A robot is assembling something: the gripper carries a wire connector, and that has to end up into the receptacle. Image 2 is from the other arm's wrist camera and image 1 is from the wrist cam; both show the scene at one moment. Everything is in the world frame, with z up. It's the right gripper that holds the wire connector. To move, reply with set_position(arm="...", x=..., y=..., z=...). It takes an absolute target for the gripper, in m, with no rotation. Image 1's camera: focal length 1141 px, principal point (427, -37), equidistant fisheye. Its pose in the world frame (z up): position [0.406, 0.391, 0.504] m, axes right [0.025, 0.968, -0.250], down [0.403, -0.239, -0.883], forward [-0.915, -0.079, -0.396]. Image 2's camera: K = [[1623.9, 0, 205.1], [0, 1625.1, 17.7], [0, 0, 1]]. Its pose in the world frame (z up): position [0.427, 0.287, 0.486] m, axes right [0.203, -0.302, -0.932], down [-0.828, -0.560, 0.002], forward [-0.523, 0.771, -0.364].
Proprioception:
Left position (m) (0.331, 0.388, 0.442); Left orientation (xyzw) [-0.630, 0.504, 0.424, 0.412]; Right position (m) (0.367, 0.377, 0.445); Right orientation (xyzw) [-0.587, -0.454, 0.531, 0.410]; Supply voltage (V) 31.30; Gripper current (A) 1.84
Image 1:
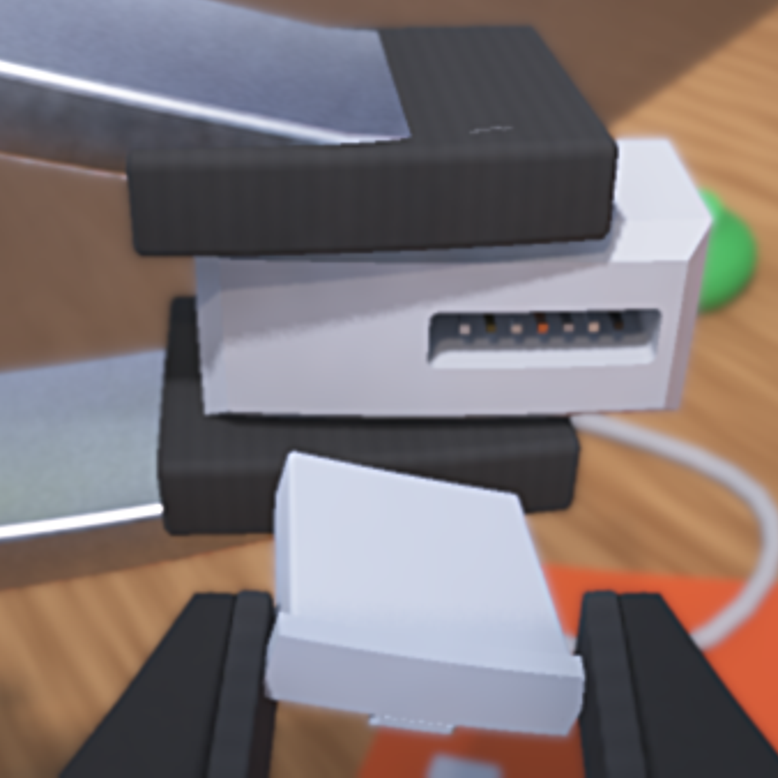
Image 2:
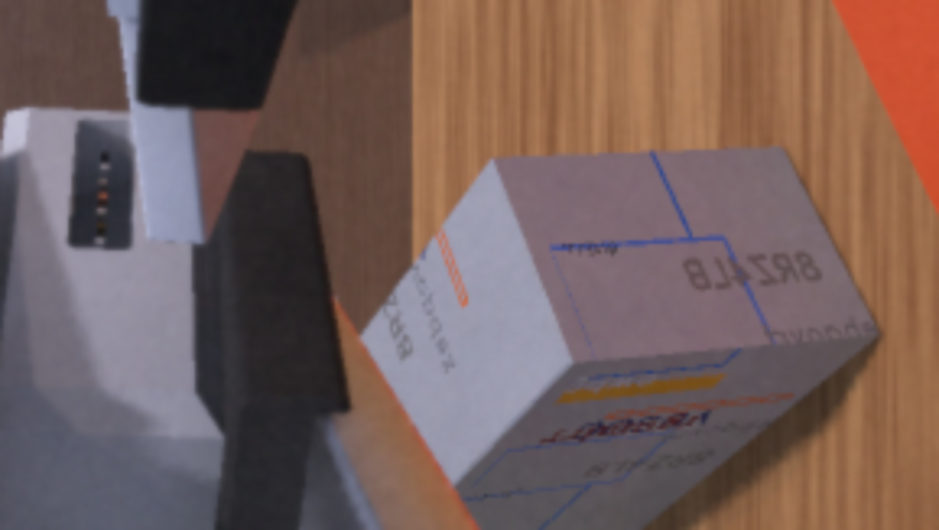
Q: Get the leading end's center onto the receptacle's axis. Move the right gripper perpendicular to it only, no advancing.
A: set_position(arm="right", x=0.366, y=0.390, z=0.449)
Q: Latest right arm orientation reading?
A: [-0.587, -0.454, 0.531, 0.410]
